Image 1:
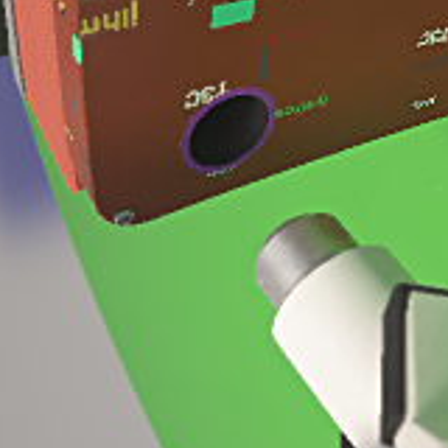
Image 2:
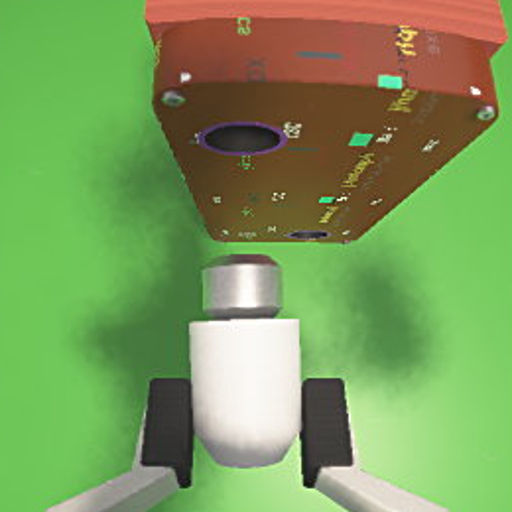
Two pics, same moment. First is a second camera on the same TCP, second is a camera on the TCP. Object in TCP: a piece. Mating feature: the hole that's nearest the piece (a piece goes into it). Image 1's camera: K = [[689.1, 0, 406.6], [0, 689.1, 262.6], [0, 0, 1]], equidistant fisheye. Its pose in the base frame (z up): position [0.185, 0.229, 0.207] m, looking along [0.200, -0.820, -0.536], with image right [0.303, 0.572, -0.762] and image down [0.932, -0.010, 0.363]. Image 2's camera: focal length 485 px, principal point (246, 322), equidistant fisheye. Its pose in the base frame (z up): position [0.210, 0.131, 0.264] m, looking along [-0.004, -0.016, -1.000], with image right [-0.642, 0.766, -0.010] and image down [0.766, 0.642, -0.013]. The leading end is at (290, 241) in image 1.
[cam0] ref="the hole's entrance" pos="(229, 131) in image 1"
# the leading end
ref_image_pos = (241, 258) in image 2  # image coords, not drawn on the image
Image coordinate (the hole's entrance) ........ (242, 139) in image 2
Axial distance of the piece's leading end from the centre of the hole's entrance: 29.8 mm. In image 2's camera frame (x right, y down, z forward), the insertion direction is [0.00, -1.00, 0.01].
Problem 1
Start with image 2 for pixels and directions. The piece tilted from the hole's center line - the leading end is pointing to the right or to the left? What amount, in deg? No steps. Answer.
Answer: 2 deg left

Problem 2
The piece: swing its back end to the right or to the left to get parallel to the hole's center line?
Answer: Left

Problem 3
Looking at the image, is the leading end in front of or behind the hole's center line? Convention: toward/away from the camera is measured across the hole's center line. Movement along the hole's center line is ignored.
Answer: In front
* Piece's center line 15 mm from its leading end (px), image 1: (338, 302)
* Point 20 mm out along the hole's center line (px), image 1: (279, 197)
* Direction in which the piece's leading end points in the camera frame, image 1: [-0.61, -0.69, 0.40]
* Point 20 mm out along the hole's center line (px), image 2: (242, 219)
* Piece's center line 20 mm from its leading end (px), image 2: (244, 348)
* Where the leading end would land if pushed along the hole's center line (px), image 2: (242, 133)
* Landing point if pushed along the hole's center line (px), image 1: (212, 137)

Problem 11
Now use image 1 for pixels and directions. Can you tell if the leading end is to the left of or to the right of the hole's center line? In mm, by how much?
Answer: 3 mm left

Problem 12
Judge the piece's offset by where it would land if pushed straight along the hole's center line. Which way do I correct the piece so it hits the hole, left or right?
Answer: right
